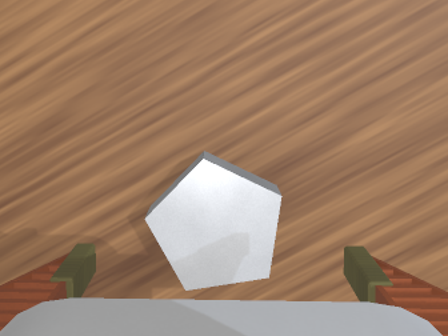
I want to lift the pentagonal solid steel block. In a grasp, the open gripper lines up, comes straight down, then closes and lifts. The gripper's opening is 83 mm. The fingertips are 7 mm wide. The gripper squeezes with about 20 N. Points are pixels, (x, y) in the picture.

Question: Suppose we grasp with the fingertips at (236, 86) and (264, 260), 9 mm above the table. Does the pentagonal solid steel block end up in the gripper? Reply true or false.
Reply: false
